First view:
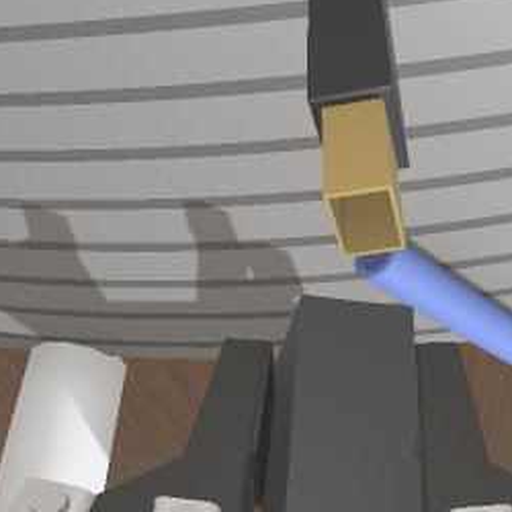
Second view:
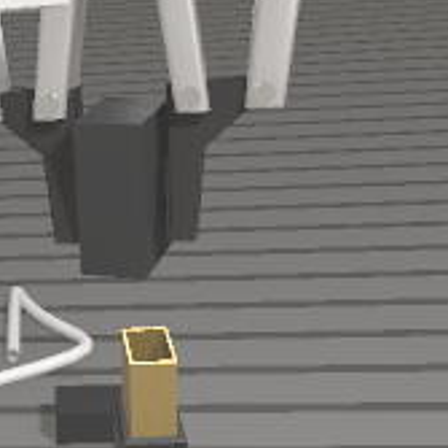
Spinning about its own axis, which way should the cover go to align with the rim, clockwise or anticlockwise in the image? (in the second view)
It should go anticlockwise.
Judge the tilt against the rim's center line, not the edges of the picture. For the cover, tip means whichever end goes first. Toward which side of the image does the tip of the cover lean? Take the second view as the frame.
Right
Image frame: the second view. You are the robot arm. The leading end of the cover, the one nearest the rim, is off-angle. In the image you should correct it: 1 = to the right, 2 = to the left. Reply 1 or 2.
2
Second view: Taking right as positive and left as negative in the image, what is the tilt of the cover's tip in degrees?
2°
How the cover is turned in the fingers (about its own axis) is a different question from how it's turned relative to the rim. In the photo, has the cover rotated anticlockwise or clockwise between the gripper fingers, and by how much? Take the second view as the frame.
It has rotated 12° clockwise between the fingers.
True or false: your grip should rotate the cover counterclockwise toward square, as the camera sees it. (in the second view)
True
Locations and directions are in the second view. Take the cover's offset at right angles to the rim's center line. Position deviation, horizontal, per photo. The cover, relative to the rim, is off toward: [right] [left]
Left
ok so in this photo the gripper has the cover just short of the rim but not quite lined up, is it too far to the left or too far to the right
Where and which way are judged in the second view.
too far to the left
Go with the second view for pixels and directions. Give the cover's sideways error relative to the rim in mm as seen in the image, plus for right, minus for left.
-4.7 mm
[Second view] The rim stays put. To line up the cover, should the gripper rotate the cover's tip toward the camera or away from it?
Rotate the tip 2° away from the camera.
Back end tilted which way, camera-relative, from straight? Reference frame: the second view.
Away from the camera.
